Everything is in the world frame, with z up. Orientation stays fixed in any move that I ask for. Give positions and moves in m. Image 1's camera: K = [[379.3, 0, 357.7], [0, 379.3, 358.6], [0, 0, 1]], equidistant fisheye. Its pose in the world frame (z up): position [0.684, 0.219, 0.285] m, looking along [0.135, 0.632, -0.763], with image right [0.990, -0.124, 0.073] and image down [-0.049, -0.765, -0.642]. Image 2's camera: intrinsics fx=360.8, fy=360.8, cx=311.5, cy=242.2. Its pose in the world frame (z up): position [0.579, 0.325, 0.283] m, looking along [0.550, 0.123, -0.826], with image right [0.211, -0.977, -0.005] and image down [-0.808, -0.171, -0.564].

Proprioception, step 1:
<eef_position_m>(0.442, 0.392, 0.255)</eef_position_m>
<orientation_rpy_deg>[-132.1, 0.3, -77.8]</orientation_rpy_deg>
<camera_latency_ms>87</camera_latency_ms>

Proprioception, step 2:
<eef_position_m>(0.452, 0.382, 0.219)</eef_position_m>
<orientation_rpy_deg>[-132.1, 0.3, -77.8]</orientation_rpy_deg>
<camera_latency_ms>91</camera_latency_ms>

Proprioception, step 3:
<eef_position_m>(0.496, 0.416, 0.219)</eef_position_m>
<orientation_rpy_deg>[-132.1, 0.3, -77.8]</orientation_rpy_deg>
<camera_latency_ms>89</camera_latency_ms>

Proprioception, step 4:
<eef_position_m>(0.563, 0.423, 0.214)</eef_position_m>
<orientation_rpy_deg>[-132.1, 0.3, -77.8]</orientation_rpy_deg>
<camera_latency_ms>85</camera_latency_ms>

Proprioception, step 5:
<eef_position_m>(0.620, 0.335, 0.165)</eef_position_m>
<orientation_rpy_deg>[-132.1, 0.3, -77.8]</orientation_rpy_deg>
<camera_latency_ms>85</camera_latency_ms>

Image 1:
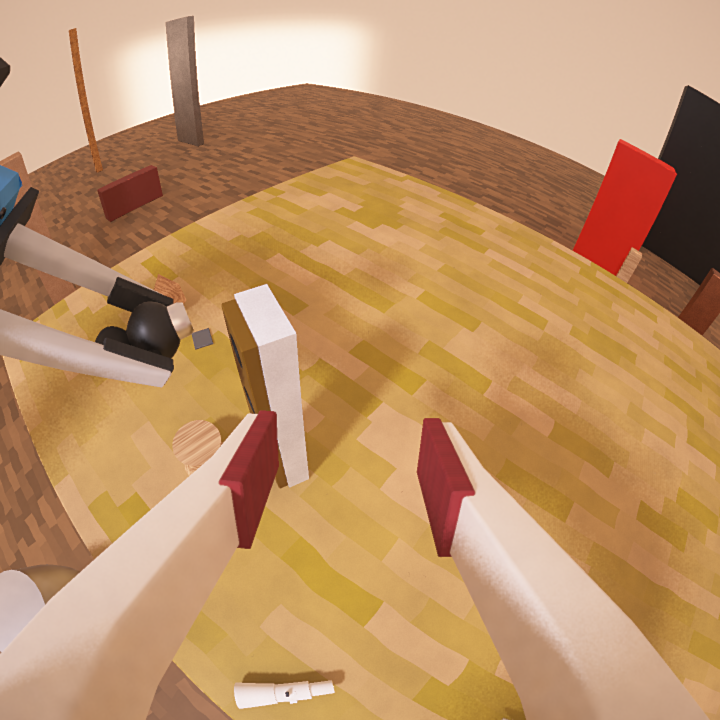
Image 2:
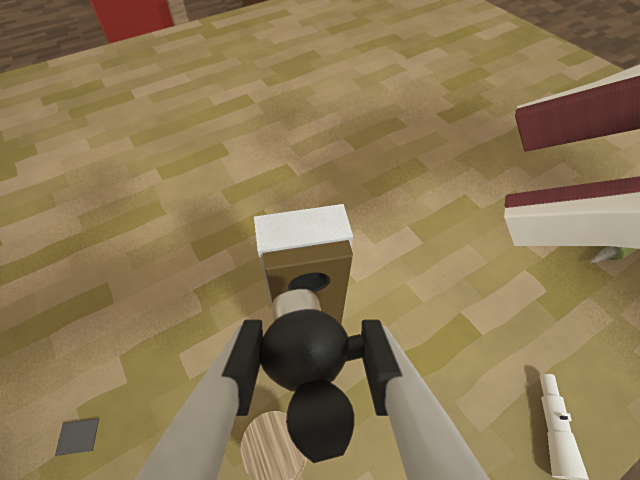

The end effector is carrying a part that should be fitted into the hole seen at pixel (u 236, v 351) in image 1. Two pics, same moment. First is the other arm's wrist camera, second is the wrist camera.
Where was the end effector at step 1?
(0.442, 0.392, 0.255)
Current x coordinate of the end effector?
0.620 m
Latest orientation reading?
[-132.1, 0.3, -77.8]
